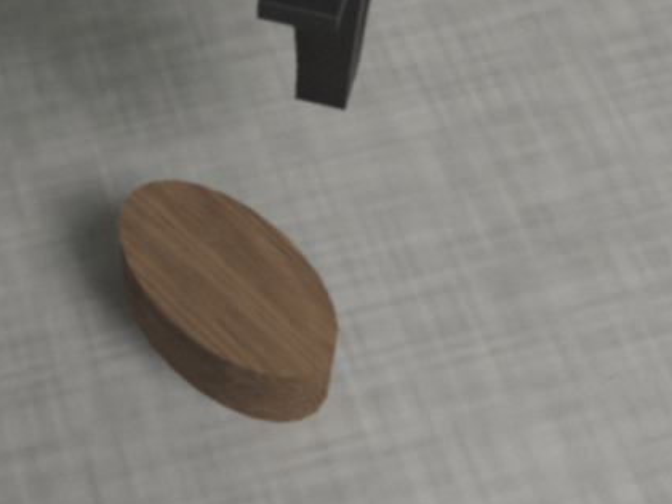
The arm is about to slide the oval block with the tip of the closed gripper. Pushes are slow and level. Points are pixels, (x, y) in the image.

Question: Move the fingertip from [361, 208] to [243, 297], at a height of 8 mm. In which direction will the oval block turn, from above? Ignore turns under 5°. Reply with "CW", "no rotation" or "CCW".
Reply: no rotation
